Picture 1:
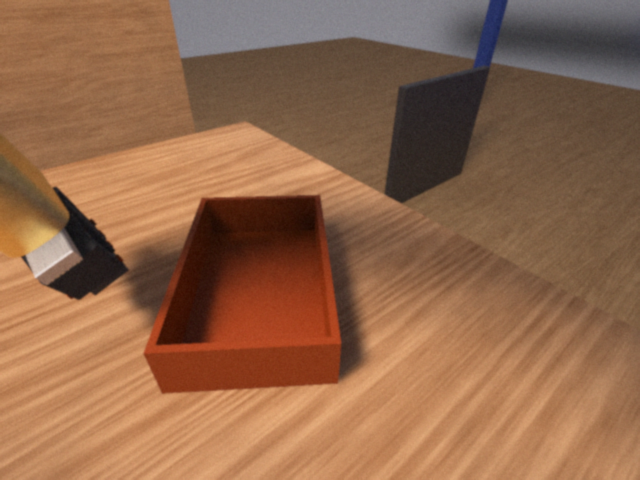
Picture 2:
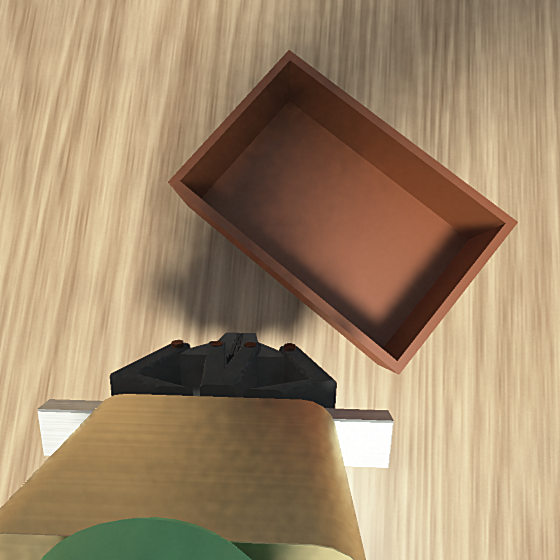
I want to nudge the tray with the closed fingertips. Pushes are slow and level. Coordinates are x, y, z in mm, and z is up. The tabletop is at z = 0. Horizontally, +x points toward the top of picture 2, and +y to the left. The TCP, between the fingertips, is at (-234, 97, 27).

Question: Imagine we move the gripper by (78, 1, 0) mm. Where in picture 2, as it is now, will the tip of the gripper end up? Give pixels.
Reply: (240, 188)

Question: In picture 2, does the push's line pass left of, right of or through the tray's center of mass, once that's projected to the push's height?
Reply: Left of it

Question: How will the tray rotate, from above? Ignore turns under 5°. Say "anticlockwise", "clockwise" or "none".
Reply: clockwise

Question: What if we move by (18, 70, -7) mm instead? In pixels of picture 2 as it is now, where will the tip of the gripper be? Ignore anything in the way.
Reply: (97, 315)
